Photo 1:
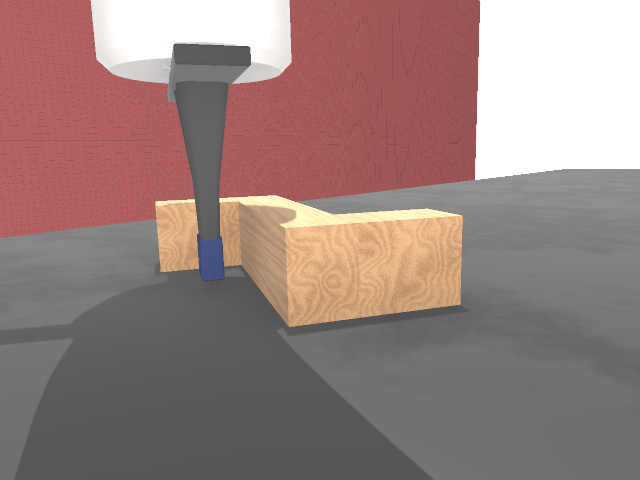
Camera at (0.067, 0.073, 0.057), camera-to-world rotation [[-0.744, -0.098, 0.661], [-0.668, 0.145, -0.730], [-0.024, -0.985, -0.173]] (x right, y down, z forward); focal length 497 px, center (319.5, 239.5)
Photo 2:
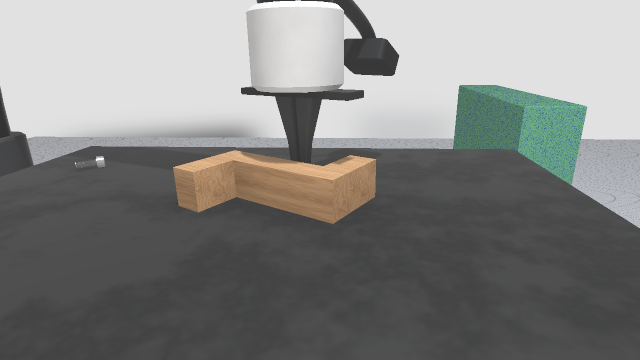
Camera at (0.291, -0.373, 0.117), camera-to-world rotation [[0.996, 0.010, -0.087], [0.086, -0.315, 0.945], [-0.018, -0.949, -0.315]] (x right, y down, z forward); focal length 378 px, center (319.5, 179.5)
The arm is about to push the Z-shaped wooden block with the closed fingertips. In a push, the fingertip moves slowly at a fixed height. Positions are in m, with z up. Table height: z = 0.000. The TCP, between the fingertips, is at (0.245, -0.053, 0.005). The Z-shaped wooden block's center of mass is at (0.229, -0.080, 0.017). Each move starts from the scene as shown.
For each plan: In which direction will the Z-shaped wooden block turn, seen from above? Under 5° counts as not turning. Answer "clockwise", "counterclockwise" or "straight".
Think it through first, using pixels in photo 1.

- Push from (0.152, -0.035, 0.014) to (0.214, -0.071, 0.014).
Center of mass: (280, 243)
Path: (353, 304) to (290, 256)
The line of the push goes through the center of mass.
That leaves almost no lever to turn it.
Answer: straight

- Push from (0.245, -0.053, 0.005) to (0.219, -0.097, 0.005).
Center of mass: (280, 243)
Path: (211, 276) to (322, 265)
The line of the push goes through the center of mass.
That leaves almost no lever to turn it.
Answer: straight
